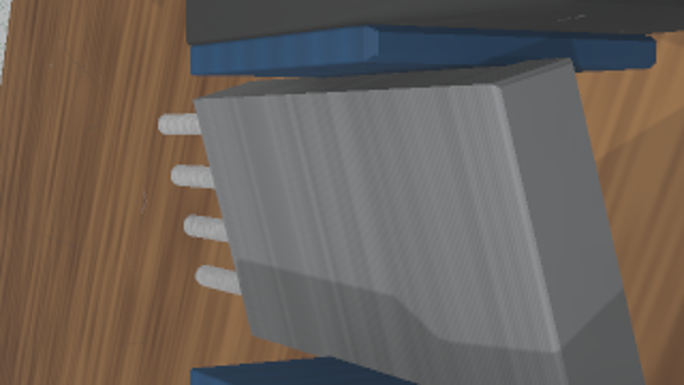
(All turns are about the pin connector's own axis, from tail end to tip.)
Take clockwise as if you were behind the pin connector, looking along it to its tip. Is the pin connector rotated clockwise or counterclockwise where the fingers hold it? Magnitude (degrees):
15.6 degrees counterclockwise

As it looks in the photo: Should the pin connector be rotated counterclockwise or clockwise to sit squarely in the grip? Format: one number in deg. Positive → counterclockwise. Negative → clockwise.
-15.6

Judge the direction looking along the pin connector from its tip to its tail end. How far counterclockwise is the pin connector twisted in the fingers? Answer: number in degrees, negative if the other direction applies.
-15.6
